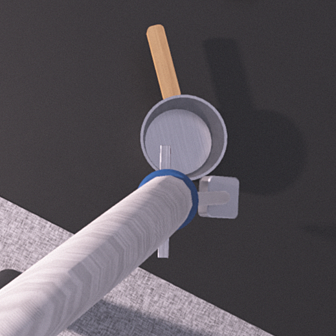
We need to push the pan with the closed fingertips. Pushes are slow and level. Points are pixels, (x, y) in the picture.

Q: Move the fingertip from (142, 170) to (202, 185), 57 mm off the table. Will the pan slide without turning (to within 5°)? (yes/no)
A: no
